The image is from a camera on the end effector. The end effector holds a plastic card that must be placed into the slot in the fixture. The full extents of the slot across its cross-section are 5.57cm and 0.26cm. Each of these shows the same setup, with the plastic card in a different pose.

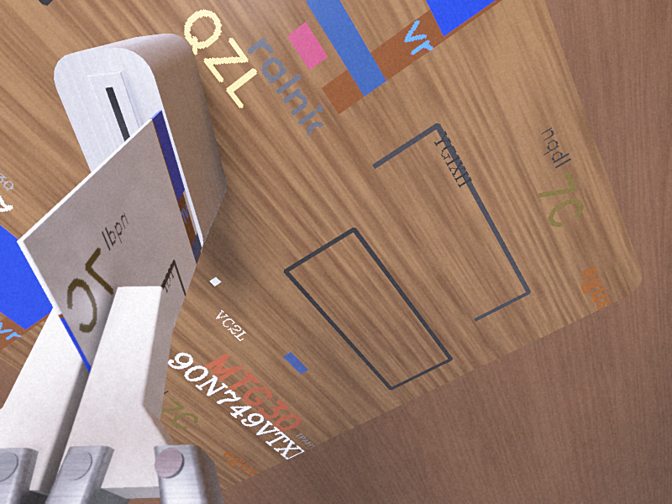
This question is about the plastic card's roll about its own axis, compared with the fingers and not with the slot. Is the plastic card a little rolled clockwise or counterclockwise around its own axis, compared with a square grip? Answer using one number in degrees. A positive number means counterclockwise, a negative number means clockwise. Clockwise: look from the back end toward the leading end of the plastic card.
+5
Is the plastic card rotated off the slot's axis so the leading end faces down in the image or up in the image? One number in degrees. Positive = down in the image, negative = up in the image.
-1
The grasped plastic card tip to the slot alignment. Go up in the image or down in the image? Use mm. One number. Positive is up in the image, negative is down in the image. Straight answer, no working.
+4.4

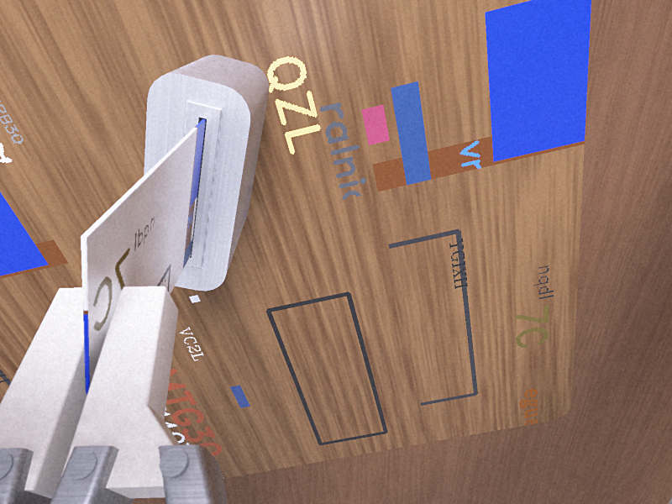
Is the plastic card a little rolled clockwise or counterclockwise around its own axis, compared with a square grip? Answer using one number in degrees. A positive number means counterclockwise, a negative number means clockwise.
-15
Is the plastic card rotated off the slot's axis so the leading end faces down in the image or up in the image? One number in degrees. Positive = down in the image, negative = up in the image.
0
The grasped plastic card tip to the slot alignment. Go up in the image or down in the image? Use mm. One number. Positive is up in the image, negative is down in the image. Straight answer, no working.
-0.5

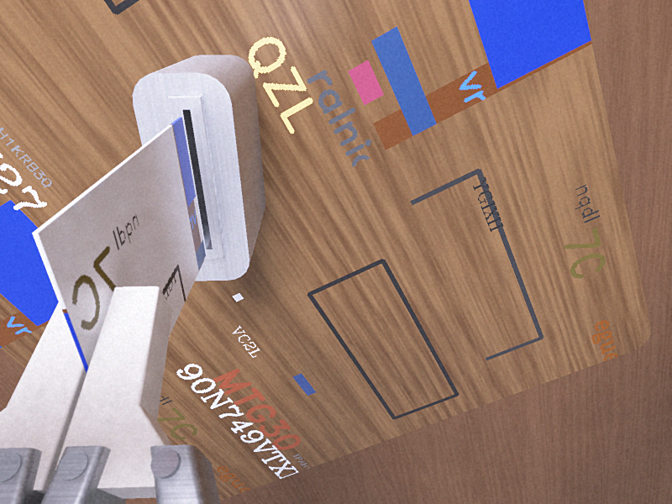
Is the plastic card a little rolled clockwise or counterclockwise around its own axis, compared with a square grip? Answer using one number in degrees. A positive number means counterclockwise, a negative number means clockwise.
0
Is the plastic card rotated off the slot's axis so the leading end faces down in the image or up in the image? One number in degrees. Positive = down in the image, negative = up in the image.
0
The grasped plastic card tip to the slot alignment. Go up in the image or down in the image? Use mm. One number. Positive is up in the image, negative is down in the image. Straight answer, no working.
0.0

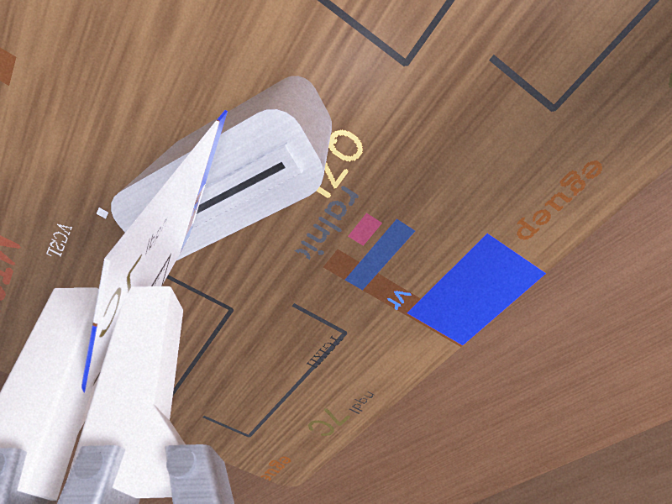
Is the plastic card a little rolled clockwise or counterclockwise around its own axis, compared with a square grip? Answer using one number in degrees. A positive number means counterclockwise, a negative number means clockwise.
-24
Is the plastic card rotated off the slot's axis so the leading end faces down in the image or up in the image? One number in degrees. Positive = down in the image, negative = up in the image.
-2
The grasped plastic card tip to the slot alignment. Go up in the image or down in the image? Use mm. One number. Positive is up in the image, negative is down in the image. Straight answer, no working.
-7.9
